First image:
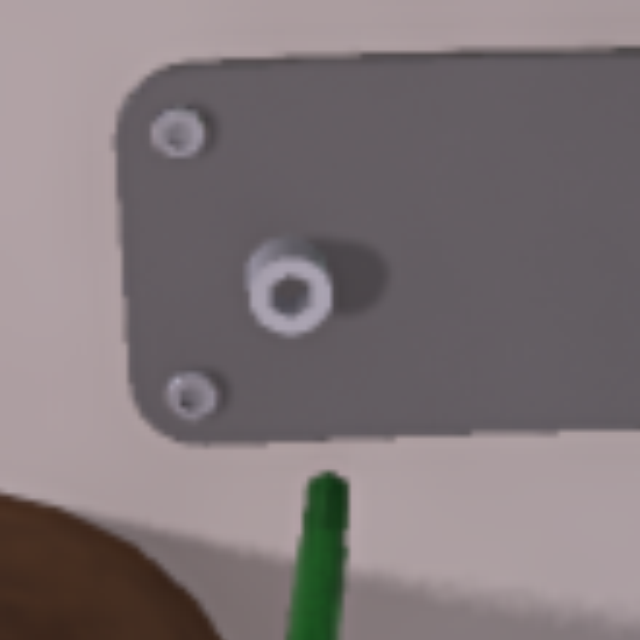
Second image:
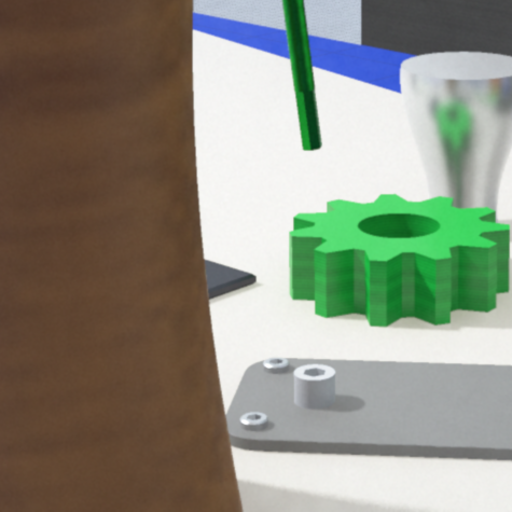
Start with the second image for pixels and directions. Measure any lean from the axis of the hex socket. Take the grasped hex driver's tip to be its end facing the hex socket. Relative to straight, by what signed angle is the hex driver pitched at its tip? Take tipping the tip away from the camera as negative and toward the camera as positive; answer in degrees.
+3°
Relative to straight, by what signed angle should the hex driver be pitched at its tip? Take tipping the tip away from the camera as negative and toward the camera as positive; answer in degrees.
-3°
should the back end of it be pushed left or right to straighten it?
right
